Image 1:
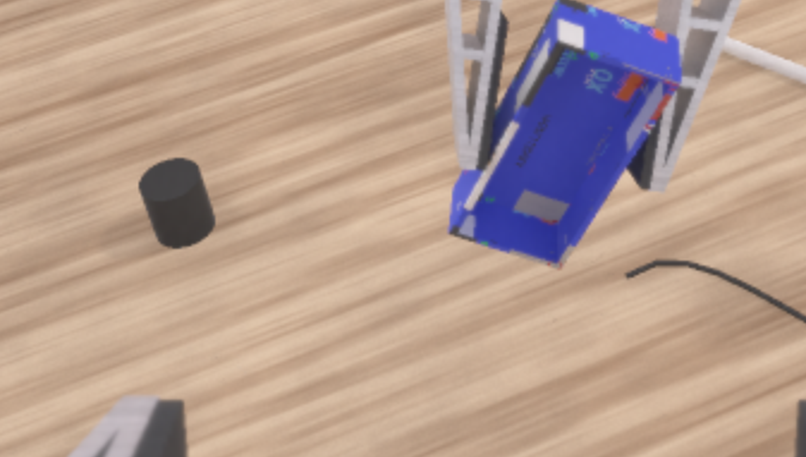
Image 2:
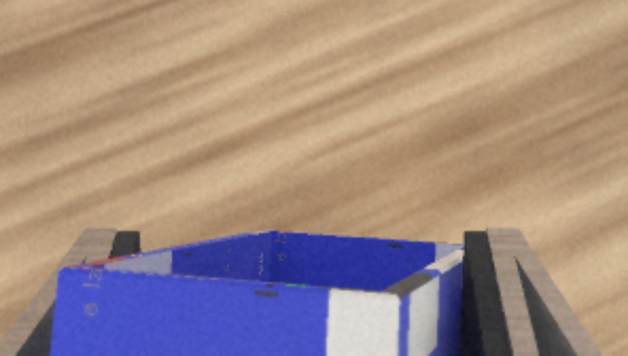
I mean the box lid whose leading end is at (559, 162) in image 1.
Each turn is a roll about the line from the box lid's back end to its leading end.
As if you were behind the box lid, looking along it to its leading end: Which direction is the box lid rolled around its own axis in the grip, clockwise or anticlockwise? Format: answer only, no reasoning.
Anticlockwise
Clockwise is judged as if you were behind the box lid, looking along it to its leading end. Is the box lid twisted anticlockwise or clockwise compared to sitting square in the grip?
Anticlockwise
